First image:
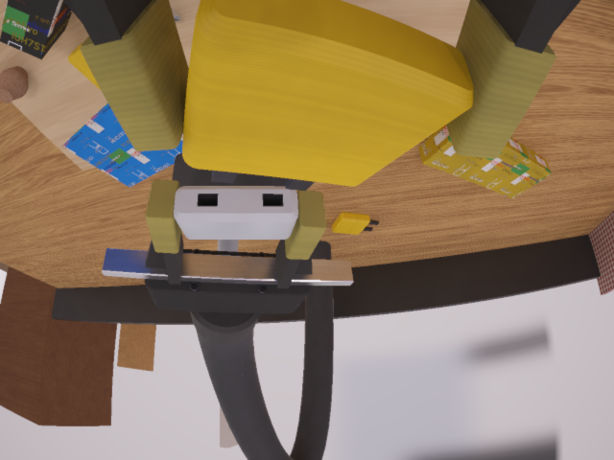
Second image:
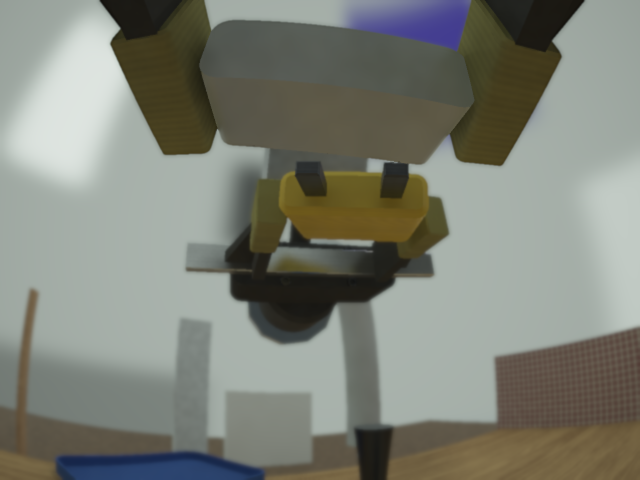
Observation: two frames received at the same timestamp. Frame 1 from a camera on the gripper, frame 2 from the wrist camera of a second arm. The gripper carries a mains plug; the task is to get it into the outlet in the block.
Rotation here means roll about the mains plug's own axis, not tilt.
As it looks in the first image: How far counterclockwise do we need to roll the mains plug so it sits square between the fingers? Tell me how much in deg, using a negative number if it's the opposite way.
-3
